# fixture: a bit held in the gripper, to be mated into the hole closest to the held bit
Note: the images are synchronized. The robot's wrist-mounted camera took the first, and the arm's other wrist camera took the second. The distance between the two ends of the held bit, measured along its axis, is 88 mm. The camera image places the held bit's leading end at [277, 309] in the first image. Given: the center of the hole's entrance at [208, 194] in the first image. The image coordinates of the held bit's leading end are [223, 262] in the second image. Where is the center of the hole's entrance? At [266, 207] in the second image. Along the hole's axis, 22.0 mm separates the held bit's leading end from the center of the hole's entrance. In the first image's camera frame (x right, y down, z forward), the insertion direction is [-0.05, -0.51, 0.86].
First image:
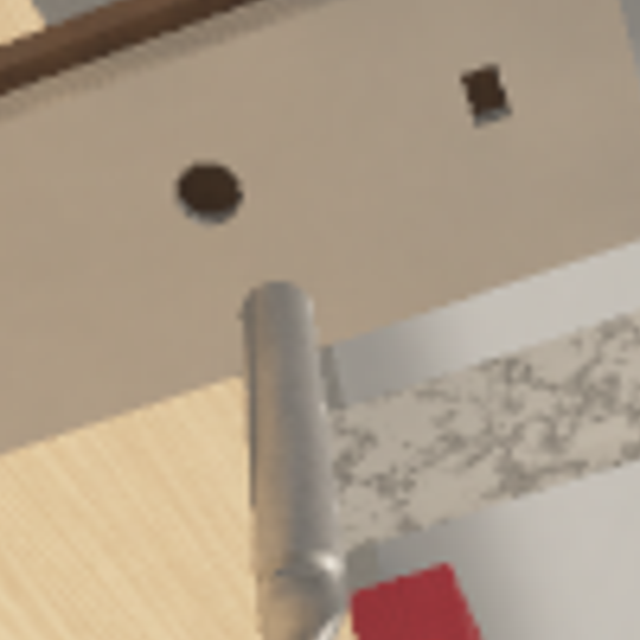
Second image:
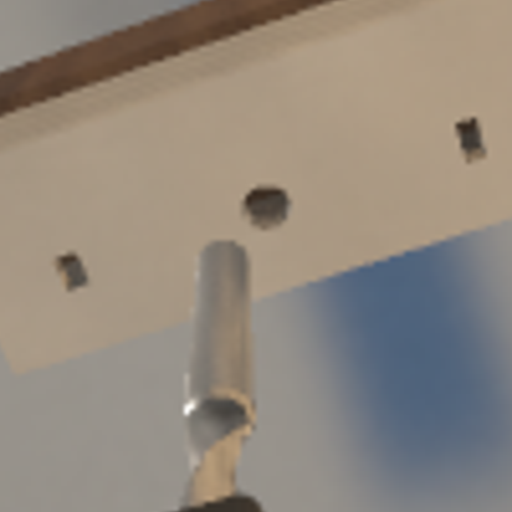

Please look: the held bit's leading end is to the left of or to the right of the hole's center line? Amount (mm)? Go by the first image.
7.2 mm right
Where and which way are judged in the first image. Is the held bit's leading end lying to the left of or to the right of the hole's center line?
Right
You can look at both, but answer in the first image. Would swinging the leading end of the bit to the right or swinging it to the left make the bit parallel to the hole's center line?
Right
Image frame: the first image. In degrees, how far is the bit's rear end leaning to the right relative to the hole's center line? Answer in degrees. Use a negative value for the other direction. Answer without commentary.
+2
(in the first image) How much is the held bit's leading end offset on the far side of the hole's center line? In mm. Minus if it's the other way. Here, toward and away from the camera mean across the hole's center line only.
+2.9
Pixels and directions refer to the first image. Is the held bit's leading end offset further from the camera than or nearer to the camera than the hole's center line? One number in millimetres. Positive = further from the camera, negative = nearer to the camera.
+2.9
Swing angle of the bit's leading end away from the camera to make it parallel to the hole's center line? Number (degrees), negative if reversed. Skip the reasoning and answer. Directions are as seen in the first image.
+6
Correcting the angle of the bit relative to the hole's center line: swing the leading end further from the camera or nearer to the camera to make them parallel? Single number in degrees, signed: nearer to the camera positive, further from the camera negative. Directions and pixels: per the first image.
-6
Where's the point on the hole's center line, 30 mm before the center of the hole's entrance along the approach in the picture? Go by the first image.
[197, 313]
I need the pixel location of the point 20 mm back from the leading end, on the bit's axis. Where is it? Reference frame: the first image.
[287, 432]
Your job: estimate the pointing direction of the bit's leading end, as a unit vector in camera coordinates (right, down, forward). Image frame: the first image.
[-0.09, -0.60, 0.79]
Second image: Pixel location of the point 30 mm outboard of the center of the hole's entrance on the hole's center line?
[281, 316]
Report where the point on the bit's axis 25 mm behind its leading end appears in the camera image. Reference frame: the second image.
[221, 351]
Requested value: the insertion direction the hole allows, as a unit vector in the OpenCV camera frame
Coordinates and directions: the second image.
[-0.03, -0.46, 0.89]
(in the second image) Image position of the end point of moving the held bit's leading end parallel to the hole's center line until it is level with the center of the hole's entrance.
[218, 187]
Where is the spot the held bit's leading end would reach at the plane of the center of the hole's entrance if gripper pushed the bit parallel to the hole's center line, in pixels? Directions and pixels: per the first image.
[275, 223]
